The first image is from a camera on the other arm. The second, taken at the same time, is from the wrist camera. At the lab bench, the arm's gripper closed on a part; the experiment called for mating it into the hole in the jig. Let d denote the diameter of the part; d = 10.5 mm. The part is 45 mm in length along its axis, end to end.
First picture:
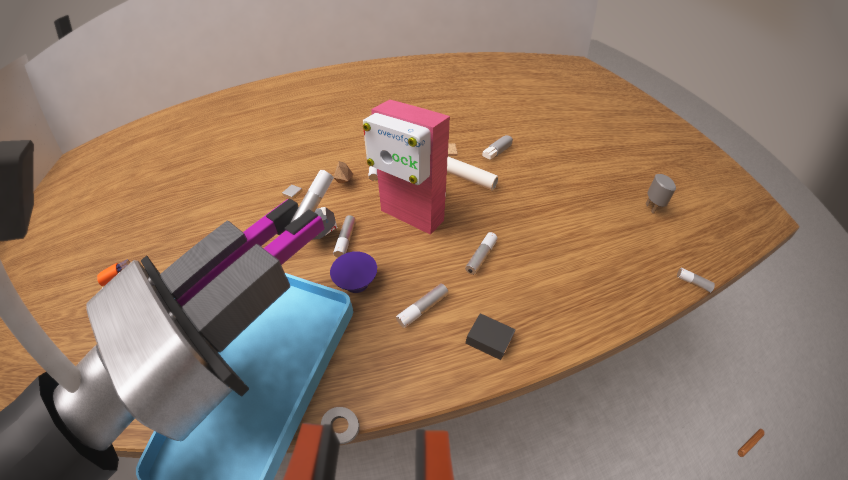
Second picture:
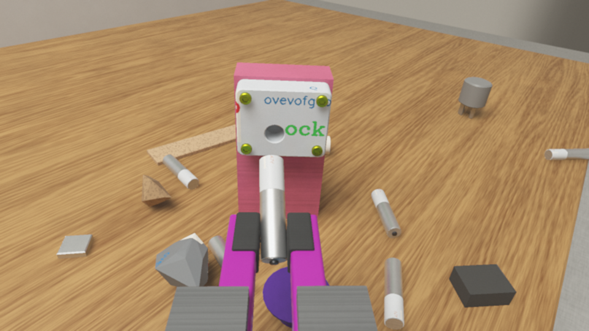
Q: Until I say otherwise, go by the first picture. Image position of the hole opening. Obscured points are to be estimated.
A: [386, 157]
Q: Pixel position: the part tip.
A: [327, 173]
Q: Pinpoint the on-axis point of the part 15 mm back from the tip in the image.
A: [315, 193]
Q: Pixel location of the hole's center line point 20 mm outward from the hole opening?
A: [368, 169]
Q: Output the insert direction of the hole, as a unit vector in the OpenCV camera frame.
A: [0.56, -0.60, 0.57]
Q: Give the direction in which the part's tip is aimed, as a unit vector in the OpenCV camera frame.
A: [0.45, -0.88, 0.15]
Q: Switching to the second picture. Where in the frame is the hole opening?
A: [274, 134]
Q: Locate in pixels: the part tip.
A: [271, 160]
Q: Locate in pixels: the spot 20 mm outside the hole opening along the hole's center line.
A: [274, 151]
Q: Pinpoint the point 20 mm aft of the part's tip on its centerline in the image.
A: [272, 202]
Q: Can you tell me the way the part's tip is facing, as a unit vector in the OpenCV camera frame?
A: [-0.05, -0.89, 0.45]
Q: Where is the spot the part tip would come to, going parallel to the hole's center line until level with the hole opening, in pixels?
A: [272, 105]
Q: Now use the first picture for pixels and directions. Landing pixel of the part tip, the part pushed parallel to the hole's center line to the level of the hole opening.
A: [383, 136]
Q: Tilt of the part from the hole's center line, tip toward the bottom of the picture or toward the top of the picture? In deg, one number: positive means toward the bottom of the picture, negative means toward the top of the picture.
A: -24
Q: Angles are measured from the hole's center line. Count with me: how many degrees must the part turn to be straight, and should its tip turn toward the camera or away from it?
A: 19 degrees, away from the camera.
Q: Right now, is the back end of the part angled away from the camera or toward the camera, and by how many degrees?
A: Away from the camera, 19 degrees
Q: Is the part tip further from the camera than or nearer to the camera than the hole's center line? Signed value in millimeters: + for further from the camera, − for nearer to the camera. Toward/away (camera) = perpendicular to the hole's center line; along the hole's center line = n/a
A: -10.9
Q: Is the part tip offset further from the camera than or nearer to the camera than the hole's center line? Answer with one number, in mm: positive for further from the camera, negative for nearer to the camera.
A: -10.9
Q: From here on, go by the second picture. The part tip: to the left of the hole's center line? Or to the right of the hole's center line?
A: Left
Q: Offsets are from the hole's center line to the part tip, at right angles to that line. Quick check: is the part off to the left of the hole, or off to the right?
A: It's off to the left.
